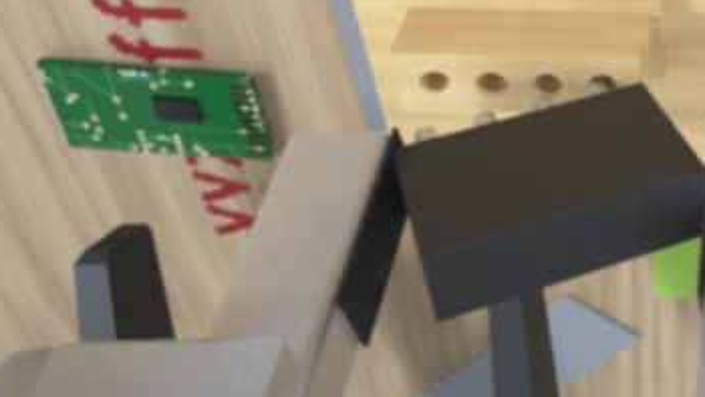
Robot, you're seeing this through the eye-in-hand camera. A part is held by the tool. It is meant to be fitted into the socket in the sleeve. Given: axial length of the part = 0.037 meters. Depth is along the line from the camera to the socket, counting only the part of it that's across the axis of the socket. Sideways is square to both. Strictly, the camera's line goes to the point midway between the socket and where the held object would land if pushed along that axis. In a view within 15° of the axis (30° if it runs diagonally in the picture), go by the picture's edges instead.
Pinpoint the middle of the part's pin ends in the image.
(513, 113)
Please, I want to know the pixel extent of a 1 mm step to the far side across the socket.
5.0
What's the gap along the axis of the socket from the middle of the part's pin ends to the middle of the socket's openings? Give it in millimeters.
5.9 mm
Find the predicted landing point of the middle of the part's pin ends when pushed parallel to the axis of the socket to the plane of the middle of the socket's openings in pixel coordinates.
(521, 85)
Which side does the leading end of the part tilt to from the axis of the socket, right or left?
left
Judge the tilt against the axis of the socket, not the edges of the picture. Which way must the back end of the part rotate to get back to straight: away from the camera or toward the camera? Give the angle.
Away from the camera, 24.1°
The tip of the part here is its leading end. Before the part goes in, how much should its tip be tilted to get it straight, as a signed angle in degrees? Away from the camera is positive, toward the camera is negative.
-24.1°
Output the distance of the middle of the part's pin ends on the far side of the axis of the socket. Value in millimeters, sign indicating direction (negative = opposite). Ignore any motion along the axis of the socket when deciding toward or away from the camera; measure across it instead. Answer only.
-0.1
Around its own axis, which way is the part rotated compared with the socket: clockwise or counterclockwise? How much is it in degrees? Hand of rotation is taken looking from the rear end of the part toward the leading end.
counterclockwise, 3.4°
